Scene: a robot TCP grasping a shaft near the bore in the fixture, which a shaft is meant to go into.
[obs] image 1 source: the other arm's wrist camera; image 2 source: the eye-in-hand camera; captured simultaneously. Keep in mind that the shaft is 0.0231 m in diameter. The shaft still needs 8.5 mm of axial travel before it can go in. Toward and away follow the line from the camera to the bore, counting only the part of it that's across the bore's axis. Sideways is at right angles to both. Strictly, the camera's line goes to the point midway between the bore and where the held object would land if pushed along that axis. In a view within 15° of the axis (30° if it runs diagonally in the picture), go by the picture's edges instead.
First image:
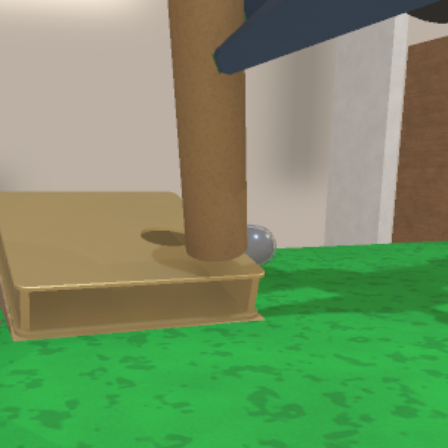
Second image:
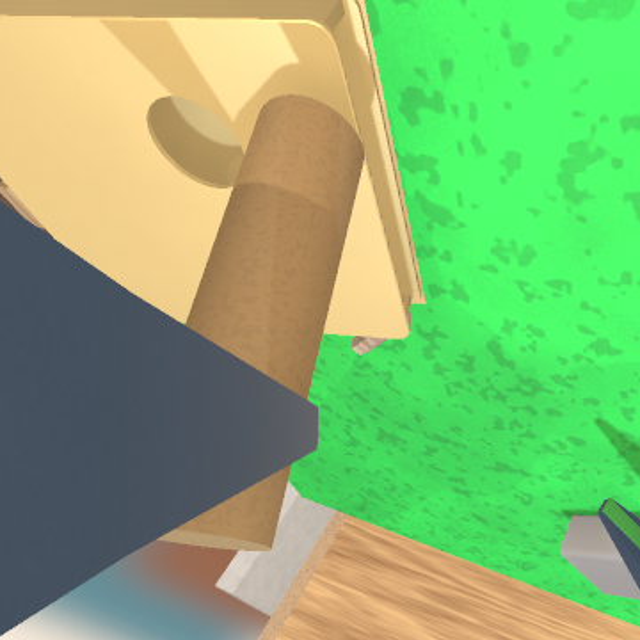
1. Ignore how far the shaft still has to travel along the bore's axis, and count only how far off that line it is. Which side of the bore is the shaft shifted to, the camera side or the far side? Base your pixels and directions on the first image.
The camera side, 29.9 mm.
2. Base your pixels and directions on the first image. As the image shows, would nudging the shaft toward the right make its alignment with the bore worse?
Yes
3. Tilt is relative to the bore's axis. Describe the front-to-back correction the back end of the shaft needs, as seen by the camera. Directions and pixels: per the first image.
Leaning away from the camera
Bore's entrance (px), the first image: (167, 236)
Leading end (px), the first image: (216, 247)
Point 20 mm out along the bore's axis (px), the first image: (171, 190)
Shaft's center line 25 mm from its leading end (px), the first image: (213, 184)
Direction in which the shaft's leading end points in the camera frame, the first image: [0.08, 0.85, 0.52]
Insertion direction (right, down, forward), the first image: [-0.10, 0.90, 0.43]
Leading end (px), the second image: (312, 143)
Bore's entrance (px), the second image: (197, 145)
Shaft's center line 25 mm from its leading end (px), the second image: (287, 231)
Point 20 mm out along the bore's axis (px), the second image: (160, 193)
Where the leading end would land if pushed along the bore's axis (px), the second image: (324, 123)
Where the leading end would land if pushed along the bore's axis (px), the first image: (213, 268)
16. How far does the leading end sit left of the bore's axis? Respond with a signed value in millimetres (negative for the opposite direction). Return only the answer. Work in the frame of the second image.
-18.3
